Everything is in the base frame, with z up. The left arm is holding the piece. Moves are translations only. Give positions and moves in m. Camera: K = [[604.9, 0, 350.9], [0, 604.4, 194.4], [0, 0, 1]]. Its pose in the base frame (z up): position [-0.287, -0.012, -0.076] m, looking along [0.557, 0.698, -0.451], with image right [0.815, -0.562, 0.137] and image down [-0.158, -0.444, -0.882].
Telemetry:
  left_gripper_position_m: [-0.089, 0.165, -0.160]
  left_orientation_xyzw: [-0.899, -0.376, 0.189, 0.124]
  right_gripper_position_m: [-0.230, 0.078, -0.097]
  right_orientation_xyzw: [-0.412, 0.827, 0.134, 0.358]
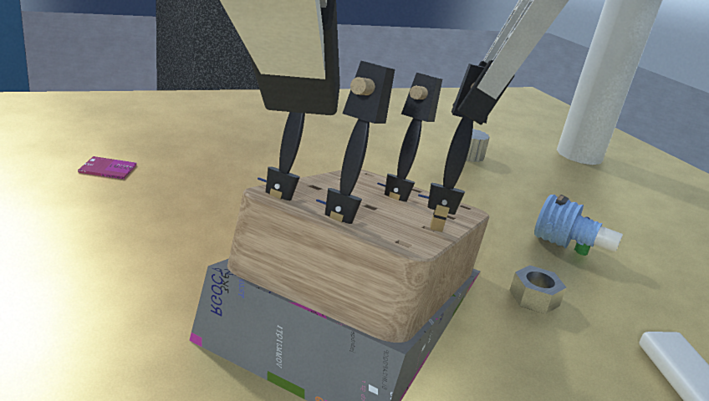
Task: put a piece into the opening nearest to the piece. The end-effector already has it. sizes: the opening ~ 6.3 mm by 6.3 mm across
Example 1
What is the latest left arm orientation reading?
[-0.899, -0.376, 0.189, 0.124]

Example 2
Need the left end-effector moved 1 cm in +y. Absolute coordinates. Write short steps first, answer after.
Now at [-0.089, 0.165, -0.160]
Move by [0.000, 0.010, 0.000]
x: -0.089 + 0.000 = -0.089
y: 0.165 + 0.010 = 0.175
z: -0.160 + 0.000 = -0.160
Final answer: [-0.089, 0.175, -0.160]
